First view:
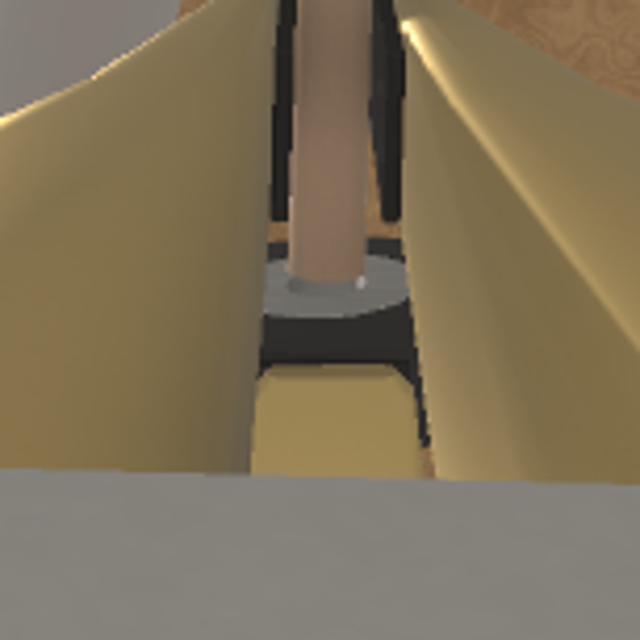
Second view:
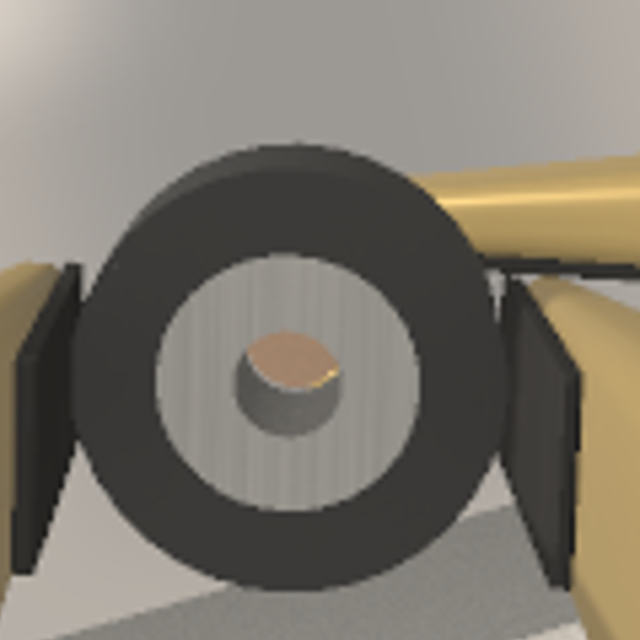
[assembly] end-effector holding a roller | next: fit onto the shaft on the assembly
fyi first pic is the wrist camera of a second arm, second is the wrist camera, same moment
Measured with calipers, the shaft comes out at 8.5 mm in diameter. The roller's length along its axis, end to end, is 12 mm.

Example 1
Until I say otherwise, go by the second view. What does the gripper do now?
Swing the roller's back end 4.6° toward the top of the picture, pivoting on its leading end. Then slide it straight on.
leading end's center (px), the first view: (326, 283)
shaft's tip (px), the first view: (326, 269)
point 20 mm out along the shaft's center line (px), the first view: (320, 451)
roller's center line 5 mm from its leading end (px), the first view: (328, 328)
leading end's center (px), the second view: (295, 342)
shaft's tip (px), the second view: (295, 338)
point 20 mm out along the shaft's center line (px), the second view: (285, 391)
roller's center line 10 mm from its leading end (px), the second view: (288, 377)
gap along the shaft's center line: 1 mm
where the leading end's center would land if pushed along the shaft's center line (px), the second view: (295, 338)
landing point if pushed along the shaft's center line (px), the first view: (326, 269)
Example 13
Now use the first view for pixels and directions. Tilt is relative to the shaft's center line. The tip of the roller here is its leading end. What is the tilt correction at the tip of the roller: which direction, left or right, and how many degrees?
Right, 4.6°
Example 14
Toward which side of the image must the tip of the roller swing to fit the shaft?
Right
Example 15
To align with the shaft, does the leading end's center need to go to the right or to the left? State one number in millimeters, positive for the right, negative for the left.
0
